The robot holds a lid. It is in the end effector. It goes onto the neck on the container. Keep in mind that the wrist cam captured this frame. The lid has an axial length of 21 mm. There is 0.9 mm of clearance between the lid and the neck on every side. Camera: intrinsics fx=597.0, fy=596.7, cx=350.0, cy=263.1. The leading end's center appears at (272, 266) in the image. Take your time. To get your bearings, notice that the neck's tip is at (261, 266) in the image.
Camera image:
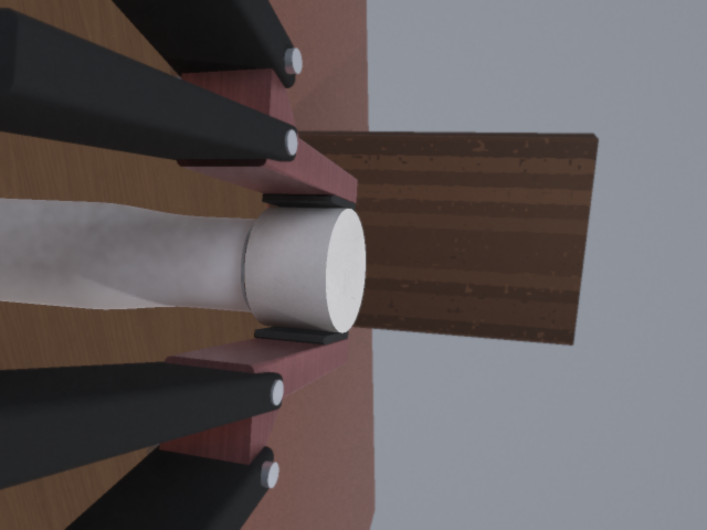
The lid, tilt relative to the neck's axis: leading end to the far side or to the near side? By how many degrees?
5.1 degrees to the far side
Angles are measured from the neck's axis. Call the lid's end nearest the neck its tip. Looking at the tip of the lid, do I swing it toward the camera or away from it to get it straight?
Toward
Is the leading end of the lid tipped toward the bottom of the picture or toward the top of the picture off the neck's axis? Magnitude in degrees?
0.4 degrees down
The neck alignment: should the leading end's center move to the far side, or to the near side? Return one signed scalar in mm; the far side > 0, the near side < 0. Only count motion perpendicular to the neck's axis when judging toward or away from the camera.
2.2
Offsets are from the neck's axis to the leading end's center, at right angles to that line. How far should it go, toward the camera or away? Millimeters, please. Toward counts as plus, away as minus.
-2.2 mm
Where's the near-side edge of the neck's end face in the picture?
(243, 264)
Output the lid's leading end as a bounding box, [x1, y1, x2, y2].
[243, 207, 295, 325]
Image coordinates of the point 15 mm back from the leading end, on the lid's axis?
(324, 269)
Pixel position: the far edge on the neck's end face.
(276, 267)
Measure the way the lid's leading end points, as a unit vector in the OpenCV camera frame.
[-0.95, -0.05, 0.31]
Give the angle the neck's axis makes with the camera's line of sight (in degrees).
68.5
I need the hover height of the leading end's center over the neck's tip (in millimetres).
3.9
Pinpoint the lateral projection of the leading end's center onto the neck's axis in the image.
(274, 266)
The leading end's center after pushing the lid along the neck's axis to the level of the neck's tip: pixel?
(258, 265)
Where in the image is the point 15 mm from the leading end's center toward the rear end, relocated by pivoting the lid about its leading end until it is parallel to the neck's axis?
(326, 269)
